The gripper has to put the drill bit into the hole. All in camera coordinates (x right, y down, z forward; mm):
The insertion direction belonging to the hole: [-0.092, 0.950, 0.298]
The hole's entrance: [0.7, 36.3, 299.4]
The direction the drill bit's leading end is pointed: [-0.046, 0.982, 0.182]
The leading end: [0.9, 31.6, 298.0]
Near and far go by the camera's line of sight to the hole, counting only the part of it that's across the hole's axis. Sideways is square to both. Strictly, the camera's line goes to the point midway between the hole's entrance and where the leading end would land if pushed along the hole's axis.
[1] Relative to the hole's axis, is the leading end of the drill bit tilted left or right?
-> right
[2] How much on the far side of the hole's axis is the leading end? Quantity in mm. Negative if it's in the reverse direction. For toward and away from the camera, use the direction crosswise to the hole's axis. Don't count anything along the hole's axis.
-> +0.1
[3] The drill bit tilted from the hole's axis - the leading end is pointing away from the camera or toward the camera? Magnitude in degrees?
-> 7° toward
